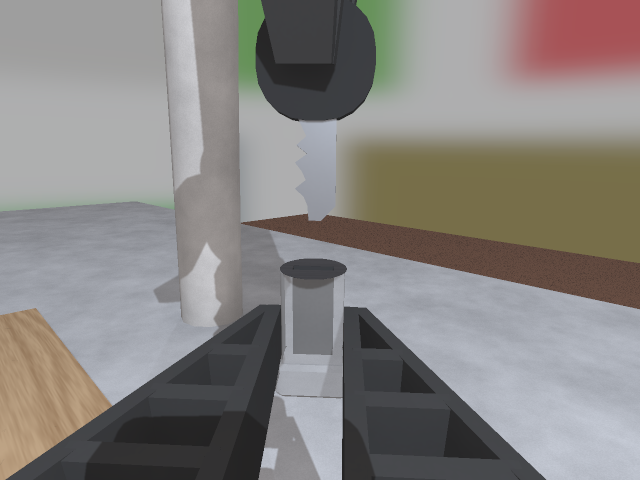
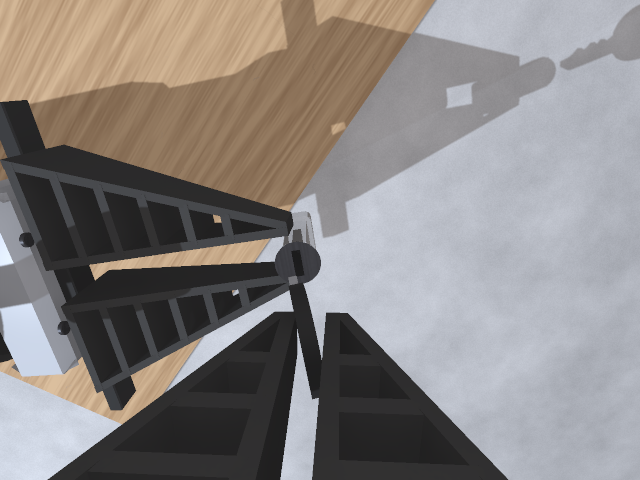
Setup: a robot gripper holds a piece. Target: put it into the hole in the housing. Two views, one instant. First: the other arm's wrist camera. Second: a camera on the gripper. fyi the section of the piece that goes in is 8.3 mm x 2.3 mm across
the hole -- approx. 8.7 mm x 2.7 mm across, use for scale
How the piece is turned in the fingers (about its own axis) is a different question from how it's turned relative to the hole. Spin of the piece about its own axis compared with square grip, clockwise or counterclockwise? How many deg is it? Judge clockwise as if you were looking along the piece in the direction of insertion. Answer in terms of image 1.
9 degrees counterclockwise

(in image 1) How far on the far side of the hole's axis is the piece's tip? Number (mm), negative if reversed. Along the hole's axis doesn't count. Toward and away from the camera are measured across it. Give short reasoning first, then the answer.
Image 1: leading end at [315, 220], hole at [313, 268]
Image 2: leading end at [292, 280], hole at [297, 263]
Let g be the gap along the axis, d the offset away from image 1's camera, and s the offset to the right in image 1
s ≈ 0.3 mm
In image 1 it looks 9.8 mm out along the axis: 0.95 g + 0.31 d = 9.8
In image 2 it looks -1.2 mm across the axis (right is positive): 0.96 d + 0.28 s = -1.2
Solving: g = 10.8 mm, d = -1.3 mm
Answer: -1.3

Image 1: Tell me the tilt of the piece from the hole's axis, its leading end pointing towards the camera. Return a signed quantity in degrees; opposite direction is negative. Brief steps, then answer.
Leading end at [315, 220]
30 mm back along its center line: [315, 67]
If it were straight, that would be at [315, 62]
The difference has a component of 3.2 px farther from the camera
At about 0.78 px/mm, that's 3.2 / 0.78 = 4.1 mm
Its tail end leans asin(4.1 / 30) = 8° that way, so its leading end points closer to the camera
Answer: 8
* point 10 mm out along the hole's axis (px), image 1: [313, 222]
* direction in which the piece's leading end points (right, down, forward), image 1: [-0.01, 0.99, 0.12]
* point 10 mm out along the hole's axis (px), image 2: [297, 277]
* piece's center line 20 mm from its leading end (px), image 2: [301, 313]
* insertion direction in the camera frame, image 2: [-0.03, -0.35, 0.94]
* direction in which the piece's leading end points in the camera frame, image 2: [-0.16, -0.32, 0.94]
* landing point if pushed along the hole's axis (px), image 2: [293, 265]
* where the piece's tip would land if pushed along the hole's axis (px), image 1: [314, 270]

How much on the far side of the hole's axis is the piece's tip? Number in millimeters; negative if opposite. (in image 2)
0.7
